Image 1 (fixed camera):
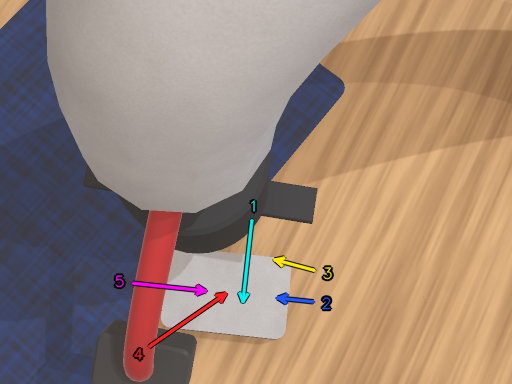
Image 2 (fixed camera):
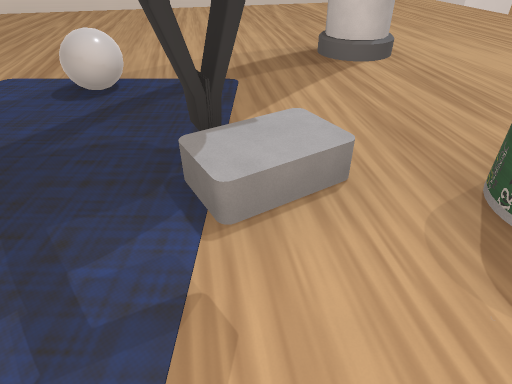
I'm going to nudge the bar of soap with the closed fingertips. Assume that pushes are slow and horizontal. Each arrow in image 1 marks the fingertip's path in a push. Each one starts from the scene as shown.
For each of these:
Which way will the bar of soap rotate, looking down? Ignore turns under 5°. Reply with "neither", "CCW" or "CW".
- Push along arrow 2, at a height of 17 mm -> neither
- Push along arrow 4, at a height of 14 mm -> CW
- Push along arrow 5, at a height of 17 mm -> neither
